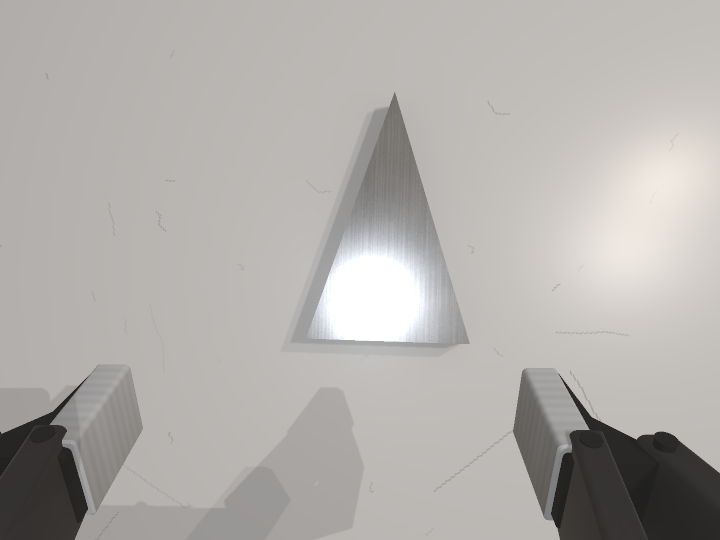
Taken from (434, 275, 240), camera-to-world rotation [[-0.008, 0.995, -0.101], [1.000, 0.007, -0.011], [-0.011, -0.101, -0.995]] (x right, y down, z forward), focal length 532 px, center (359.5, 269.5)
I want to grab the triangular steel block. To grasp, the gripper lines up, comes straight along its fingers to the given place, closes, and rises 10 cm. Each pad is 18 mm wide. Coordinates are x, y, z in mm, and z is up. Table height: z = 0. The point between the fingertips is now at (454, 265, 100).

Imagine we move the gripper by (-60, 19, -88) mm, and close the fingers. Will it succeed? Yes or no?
Yes

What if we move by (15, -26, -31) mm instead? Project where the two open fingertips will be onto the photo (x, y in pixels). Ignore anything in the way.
(94, 431) and (405, 434)

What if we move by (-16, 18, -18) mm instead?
(226, 335) and (559, 338)

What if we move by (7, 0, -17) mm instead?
(160, 415) and (501, 419)

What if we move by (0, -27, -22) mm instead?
(78, 386) and (404, 389)

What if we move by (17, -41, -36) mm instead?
(57, 435) and (359, 438)

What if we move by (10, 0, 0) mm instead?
(134, 439) and (516, 443)
